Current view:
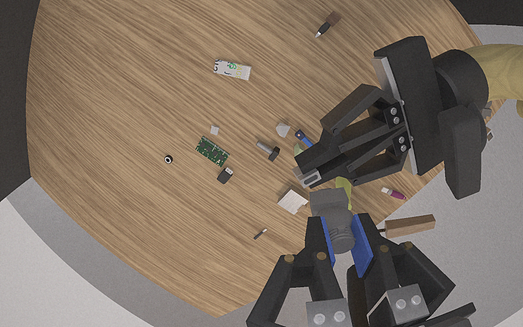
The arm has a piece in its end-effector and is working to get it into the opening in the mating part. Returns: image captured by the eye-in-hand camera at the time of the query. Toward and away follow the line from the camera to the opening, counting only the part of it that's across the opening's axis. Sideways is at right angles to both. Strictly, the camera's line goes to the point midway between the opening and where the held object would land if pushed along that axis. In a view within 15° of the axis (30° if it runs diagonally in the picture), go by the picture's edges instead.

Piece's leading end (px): [324, 190]
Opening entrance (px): [310, 179]
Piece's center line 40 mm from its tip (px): [338, 234]
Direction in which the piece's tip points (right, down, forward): [0.00, -0.56, 0.83]
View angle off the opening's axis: 32 deg
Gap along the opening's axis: 16 mm
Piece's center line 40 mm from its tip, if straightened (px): [351, 221]
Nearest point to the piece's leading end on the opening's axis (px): [318, 189]

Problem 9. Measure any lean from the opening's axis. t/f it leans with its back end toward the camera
false

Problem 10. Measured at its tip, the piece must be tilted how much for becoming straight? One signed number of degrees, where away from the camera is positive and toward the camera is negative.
+4°

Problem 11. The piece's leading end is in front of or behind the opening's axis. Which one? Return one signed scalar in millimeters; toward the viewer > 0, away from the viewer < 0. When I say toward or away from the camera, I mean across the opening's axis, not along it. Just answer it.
-4

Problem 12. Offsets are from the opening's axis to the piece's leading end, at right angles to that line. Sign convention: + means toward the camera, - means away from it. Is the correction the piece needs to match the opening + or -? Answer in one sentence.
The correction is +.

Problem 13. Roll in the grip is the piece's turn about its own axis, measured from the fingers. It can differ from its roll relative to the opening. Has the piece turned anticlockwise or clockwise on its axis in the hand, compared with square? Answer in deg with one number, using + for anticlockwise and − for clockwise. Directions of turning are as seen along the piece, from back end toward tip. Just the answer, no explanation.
+7

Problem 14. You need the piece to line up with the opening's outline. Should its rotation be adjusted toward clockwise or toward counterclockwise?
It should be adjusted toward counterclockwise.

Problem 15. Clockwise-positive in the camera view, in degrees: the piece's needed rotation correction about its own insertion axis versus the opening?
-17°

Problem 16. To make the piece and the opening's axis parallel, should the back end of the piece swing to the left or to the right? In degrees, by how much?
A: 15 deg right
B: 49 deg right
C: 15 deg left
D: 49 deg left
A

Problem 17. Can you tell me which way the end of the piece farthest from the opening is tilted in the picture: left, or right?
Left
